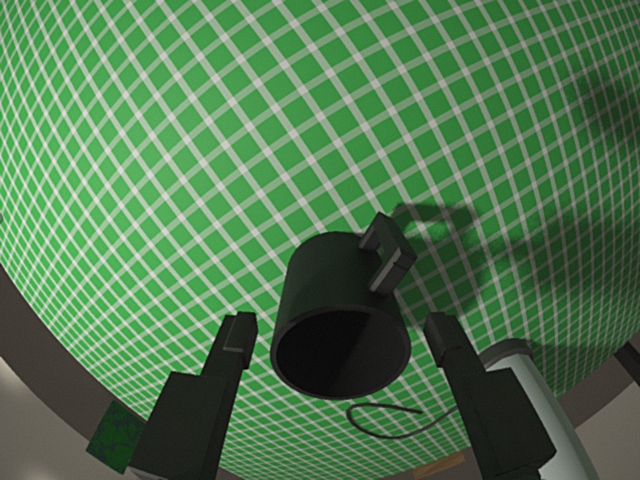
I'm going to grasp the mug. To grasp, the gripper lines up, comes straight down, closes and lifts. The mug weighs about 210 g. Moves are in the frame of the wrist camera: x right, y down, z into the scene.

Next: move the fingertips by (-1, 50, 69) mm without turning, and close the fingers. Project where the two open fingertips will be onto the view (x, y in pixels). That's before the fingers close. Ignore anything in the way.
(279, 362) and (385, 362)

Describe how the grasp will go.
It slips out as the fingers close.

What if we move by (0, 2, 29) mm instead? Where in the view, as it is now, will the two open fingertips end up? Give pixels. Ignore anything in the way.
(269, 311) and (406, 311)

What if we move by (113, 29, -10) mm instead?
(495, 373) and (587, 350)

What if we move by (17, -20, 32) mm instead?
(299, 270) and (434, 270)

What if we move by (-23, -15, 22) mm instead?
(223, 281) and (368, 284)
